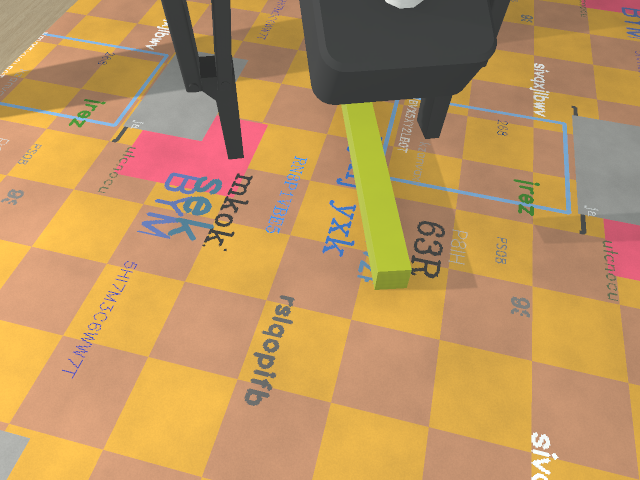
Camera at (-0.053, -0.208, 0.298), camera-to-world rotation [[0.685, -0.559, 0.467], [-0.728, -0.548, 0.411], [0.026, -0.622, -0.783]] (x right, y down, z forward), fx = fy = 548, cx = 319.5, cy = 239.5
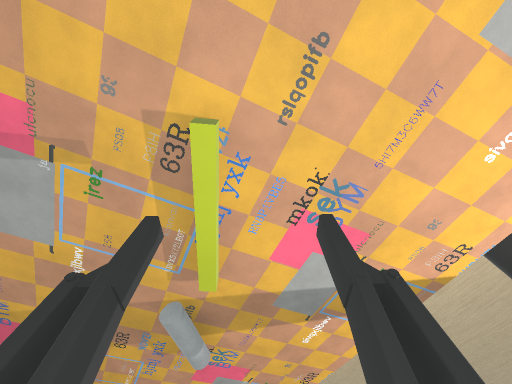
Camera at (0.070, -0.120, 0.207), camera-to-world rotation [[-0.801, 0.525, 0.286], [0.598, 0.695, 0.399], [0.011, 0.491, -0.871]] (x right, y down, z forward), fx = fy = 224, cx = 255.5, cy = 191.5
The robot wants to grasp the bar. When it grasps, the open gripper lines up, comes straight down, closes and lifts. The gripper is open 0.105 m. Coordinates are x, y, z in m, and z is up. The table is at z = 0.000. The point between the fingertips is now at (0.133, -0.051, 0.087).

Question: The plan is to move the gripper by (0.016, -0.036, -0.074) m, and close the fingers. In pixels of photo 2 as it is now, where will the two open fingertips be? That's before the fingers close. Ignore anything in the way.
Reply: (148, 159) and (263, 158)

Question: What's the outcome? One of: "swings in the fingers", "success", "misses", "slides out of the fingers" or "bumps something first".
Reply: success

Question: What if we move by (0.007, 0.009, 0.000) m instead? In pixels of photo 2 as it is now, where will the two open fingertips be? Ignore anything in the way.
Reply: (163, 239) and (314, 238)

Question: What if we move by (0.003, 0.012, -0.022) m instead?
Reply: (180, 220) and (314, 219)
